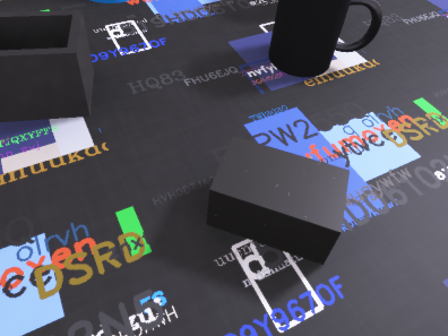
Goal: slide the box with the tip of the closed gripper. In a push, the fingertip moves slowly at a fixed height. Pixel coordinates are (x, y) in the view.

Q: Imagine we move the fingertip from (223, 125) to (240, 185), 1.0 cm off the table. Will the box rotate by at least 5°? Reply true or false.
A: true
